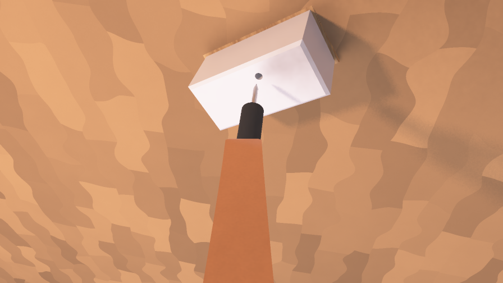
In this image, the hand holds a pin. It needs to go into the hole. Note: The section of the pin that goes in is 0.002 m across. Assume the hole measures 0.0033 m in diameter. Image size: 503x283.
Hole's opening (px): (258, 76)
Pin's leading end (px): (256, 84)
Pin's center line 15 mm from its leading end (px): (252, 109)
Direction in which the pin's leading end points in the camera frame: [0.10, -0.74, 0.66]
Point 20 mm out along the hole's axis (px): (247, 104)
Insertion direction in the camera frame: [0.22, -0.66, 0.72]
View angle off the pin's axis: 40°
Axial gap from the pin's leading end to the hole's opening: 5.6 mm
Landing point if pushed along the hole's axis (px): (259, 76)
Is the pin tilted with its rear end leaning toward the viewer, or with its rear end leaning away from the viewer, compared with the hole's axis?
Away
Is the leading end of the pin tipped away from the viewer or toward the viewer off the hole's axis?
Toward
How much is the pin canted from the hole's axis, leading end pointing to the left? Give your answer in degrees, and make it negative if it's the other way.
8
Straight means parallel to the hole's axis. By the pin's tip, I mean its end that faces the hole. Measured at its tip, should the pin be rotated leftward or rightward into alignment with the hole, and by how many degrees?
Rightward, 8°
